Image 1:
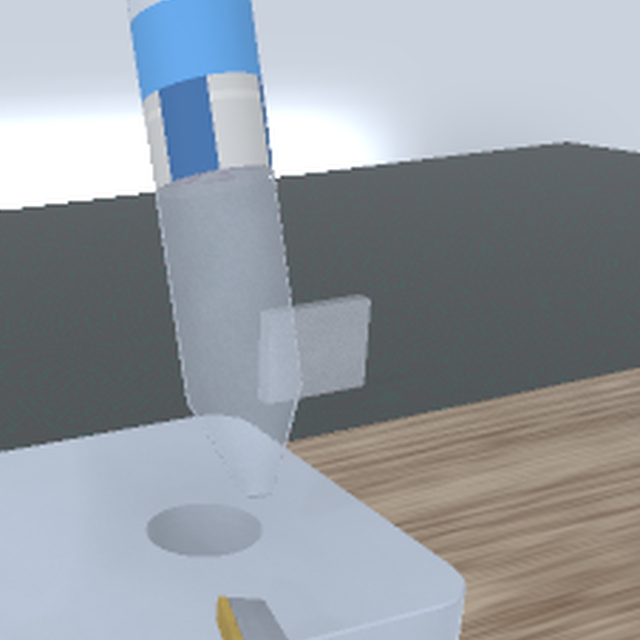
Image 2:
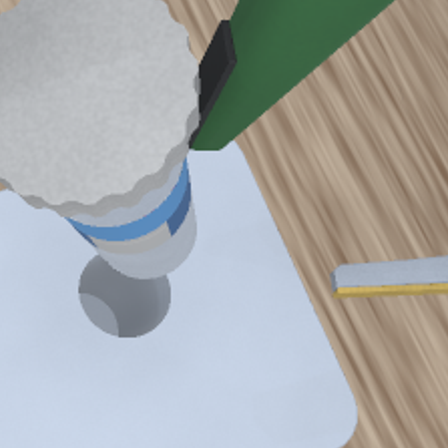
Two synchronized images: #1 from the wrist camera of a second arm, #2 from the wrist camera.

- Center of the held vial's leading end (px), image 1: [258, 496]
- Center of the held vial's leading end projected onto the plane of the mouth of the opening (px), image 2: [141, 253]
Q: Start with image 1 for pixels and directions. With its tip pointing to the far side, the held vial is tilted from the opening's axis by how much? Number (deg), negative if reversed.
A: -19.9
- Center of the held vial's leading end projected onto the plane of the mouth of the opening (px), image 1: [257, 537]
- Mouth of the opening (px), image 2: [124, 291]
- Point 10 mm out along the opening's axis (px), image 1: [204, 488]
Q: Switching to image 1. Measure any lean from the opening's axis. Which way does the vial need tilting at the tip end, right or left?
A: Left
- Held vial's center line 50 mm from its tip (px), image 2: [134, 208]
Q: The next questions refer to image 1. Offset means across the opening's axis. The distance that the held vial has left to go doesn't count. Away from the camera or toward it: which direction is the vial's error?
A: Toward the camera.
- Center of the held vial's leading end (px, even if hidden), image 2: [152, 243]
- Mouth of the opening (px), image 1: [204, 528]
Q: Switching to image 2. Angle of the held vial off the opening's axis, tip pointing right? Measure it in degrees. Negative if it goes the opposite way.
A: 20.7
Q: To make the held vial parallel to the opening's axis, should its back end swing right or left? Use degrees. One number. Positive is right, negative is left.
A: 20.7
